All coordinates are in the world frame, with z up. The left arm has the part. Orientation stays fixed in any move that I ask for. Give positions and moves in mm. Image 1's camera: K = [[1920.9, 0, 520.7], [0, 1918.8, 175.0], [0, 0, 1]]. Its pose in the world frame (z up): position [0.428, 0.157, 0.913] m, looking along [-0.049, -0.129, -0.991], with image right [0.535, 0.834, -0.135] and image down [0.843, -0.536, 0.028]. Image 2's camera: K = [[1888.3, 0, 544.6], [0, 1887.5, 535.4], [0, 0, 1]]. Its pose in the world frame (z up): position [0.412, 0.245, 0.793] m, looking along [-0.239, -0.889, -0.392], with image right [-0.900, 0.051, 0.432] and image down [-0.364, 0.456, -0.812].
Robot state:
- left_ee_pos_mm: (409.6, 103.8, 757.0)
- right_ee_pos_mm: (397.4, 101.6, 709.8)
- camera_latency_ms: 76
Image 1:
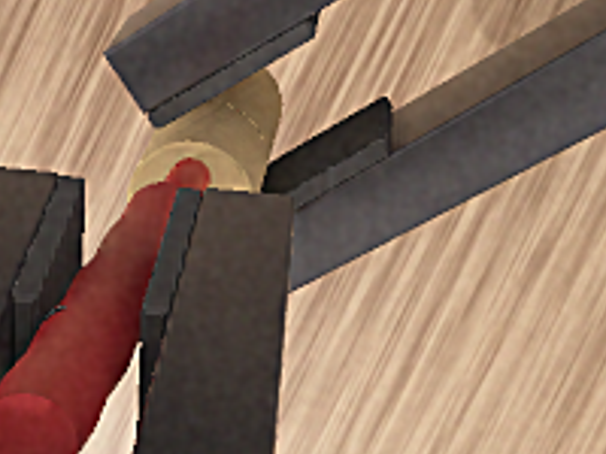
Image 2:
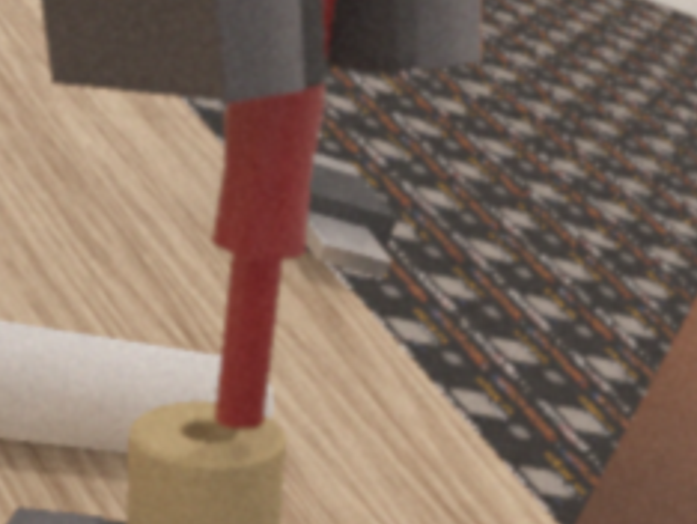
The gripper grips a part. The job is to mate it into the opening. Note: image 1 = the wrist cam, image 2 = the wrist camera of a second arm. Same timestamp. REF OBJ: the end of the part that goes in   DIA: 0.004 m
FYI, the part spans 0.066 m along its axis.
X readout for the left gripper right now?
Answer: 409.6 mm
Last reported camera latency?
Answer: 76 ms
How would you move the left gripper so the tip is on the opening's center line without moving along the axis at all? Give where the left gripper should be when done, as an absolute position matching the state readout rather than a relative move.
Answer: (412.0, 101.5, 756.2)
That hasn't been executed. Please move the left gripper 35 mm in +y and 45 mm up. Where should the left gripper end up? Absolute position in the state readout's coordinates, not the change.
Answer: (409.6, 138.8, 802.0)
